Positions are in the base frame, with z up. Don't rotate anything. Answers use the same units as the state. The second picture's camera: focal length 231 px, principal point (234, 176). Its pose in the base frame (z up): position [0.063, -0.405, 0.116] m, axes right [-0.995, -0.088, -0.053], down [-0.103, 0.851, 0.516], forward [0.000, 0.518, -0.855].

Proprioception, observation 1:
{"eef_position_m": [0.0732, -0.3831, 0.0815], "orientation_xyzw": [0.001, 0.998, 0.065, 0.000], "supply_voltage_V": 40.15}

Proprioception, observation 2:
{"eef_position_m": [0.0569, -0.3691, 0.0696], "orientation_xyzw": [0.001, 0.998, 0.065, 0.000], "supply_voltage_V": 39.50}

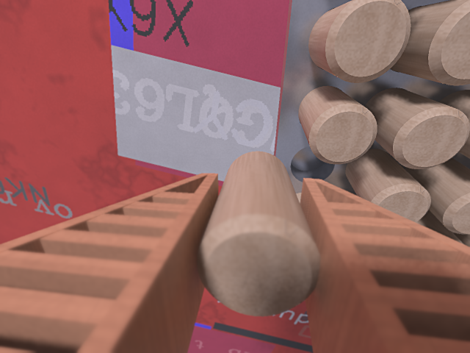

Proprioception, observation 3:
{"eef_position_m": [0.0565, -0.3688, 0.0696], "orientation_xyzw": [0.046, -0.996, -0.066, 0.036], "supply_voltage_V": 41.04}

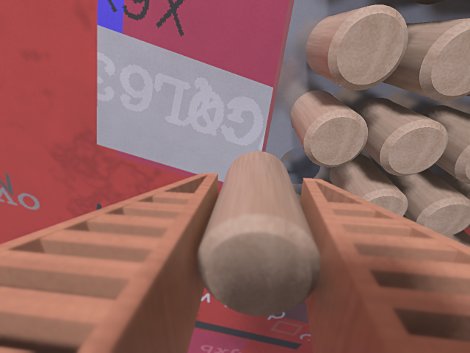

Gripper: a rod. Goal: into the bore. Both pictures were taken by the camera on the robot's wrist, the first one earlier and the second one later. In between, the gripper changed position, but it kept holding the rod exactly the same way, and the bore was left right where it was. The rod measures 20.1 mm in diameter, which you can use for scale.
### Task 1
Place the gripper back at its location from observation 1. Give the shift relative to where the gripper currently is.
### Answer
[0.0167, -0.0143, 0.0119]
